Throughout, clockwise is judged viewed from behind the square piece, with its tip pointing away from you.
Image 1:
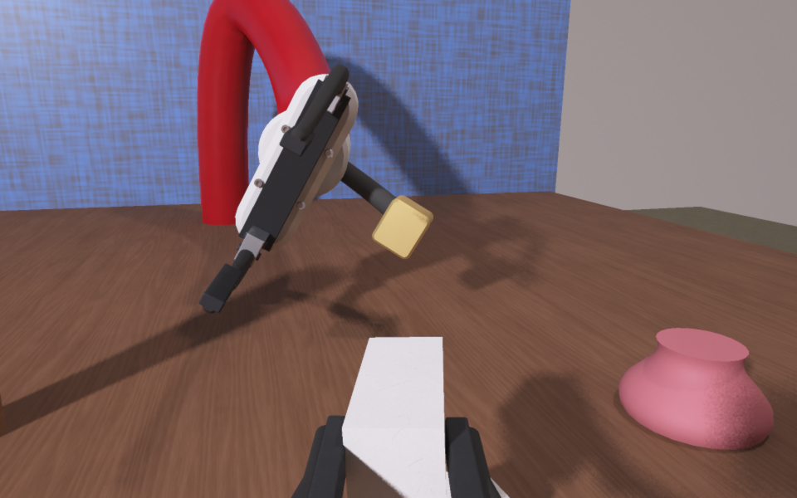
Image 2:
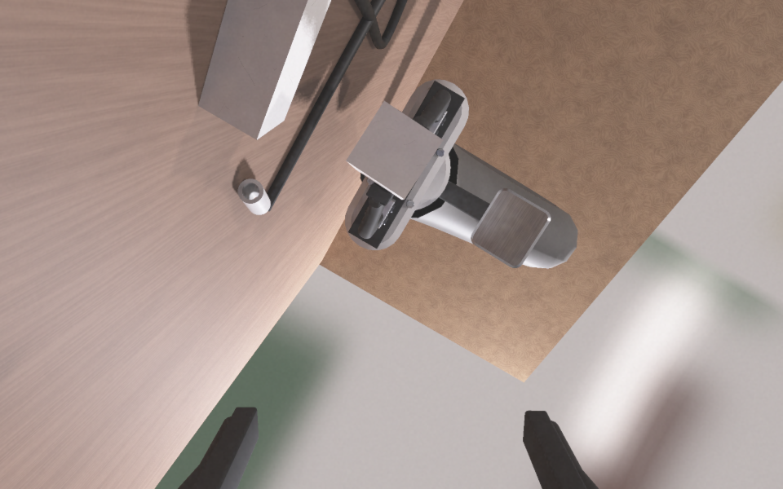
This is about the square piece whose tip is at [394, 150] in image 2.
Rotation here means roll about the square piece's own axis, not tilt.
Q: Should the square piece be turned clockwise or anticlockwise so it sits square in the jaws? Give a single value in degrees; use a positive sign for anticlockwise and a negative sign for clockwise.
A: -3

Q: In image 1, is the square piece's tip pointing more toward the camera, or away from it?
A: Away
